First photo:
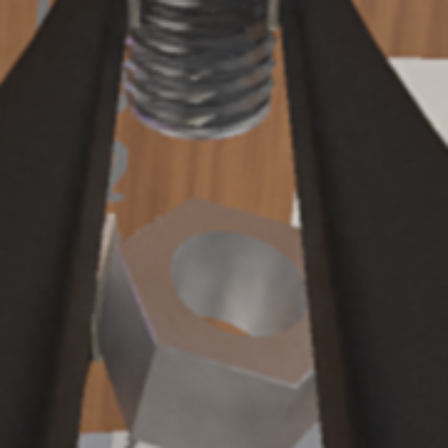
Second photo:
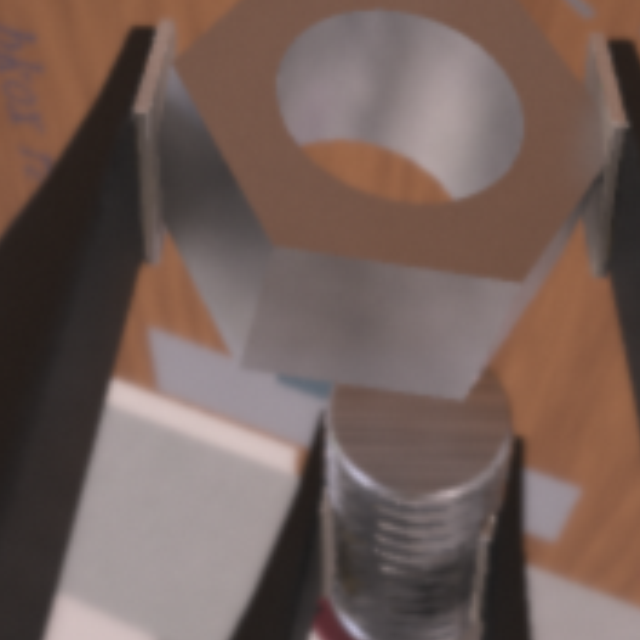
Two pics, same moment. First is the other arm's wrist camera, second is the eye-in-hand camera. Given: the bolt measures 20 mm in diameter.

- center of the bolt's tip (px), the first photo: [198, 101]
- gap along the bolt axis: 29 mm
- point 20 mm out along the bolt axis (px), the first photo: [194, 226]
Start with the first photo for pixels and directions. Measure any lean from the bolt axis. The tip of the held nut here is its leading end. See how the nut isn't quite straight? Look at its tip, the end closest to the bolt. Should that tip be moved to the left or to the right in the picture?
Left
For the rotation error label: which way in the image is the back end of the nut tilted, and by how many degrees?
Left, 11.5°
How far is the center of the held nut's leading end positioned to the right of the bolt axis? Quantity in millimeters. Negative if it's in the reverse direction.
7
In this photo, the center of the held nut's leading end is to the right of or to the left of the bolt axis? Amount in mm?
7 mm right
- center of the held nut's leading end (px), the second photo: [357, 228]
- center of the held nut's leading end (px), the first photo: [239, 280]
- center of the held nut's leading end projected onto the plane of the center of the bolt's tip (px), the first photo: [248, 103]
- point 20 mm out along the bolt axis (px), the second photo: [427, 298]
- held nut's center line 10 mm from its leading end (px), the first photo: [222, 333]
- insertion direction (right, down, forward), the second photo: [-0.01, 0.68, 0.74]
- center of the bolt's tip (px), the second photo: [419, 412]
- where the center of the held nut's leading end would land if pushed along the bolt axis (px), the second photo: [355, 403]
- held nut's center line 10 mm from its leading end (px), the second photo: [382, 156]
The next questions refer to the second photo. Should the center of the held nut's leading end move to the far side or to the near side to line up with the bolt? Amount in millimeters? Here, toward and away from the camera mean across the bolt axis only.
1 mm to the near side
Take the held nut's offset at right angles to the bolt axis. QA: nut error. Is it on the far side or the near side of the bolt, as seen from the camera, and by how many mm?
Far side, 1 mm
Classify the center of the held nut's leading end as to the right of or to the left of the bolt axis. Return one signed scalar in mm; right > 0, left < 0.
-7
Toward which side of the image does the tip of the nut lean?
Left
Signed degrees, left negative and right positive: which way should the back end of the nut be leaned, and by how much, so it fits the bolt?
-11.5°
